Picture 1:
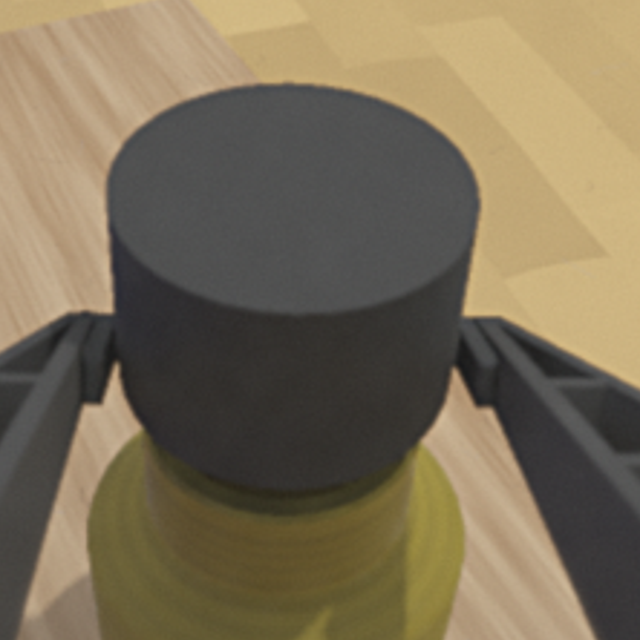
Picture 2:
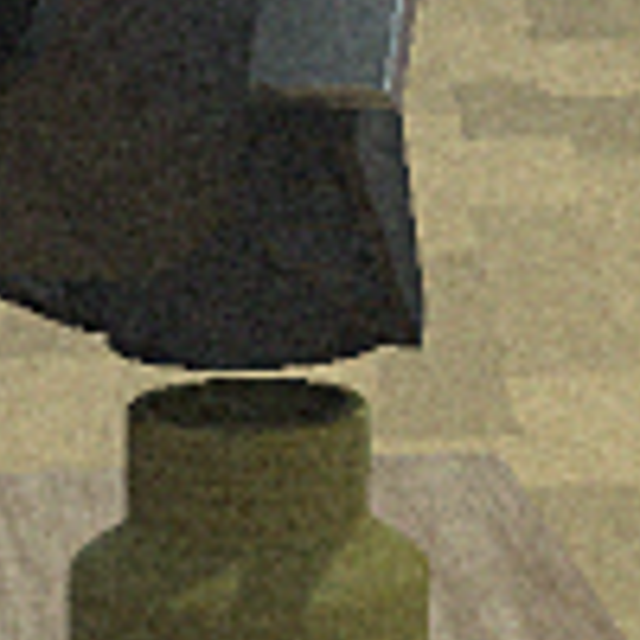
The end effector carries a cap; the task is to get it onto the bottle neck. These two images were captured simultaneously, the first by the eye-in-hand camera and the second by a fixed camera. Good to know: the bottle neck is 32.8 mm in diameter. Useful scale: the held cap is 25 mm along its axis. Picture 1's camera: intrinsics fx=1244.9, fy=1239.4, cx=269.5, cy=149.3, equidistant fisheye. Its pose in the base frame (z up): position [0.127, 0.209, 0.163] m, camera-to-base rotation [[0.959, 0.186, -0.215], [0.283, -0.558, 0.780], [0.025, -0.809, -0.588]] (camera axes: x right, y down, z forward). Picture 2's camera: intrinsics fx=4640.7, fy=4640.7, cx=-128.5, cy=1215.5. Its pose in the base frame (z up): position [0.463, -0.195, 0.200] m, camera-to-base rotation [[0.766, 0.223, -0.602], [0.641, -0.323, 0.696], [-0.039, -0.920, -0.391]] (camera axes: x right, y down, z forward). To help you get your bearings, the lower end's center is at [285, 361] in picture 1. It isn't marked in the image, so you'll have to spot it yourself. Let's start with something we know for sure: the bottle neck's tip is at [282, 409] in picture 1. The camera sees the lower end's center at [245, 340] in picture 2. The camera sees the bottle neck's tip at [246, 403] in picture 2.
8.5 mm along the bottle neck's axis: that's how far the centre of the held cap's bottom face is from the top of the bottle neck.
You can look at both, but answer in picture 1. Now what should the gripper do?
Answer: It's lined up and straight, so guide it straight on.
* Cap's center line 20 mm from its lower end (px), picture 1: [291, 223]
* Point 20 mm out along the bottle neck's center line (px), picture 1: [288, 283]
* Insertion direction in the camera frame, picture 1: [-0.02, 0.81, 0.59]
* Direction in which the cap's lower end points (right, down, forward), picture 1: [-0.03, 0.81, 0.59]
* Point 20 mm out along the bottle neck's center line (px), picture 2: [245, 253]
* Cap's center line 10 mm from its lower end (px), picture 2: [245, 265]
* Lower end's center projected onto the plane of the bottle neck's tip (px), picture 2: [246, 403]
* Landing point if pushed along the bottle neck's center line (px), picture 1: [282, 411]
